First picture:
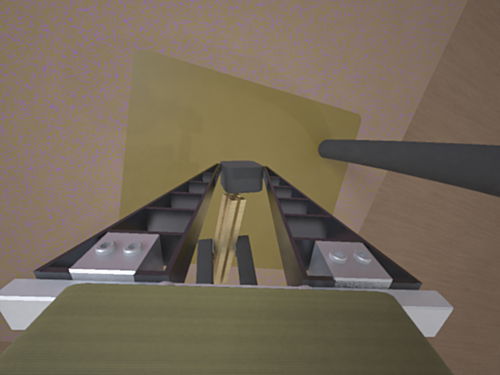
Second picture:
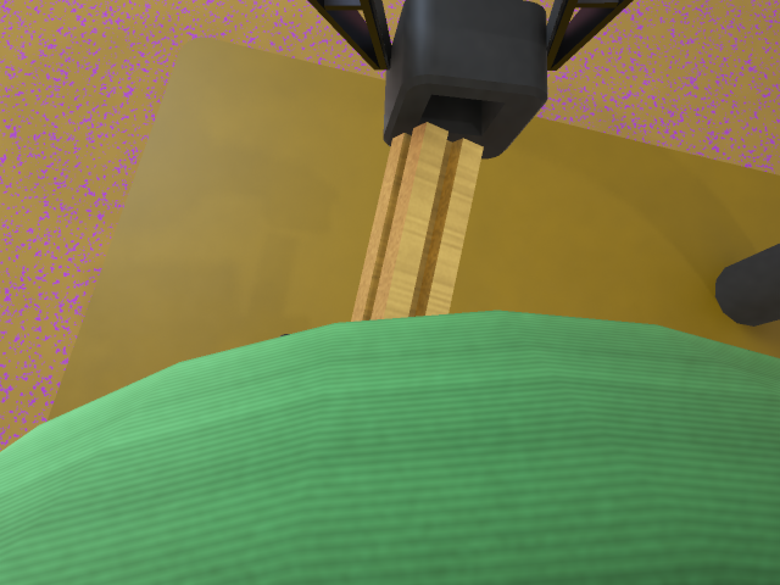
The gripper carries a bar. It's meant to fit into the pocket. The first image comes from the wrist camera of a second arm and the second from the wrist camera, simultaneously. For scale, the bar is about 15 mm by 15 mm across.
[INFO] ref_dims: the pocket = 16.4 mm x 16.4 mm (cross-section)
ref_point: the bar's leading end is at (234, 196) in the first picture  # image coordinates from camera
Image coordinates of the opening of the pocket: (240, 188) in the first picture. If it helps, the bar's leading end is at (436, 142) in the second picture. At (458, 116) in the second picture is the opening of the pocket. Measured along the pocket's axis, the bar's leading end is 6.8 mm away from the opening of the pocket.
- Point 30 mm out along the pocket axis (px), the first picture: (239, 220)
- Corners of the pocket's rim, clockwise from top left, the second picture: (431, 94), (505, 102), (481, 136), (415, 129)
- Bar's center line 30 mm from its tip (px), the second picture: (408, 271)
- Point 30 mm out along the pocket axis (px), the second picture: (456, 243)
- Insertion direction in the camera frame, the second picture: [0.04, -0.98, 0.19]
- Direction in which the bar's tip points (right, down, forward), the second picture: [0.22, -0.97, 0.11]
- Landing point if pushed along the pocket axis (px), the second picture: (437, 114)
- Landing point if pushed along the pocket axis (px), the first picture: (234, 189)

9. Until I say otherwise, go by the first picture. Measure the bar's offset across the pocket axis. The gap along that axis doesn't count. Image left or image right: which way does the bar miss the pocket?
Image left

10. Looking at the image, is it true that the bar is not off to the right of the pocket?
Yes

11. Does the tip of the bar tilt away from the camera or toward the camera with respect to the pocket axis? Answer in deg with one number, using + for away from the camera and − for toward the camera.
-4

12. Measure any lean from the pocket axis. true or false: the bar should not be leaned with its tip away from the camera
false

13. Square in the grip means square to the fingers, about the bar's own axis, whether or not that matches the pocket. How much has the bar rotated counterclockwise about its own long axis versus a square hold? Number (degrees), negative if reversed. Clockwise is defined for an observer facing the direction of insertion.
-26

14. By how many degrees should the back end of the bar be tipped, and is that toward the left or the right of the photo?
11°, toward the right.

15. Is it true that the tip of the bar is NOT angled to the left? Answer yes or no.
yes

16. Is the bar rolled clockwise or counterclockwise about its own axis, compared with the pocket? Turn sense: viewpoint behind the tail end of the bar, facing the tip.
Clockwise
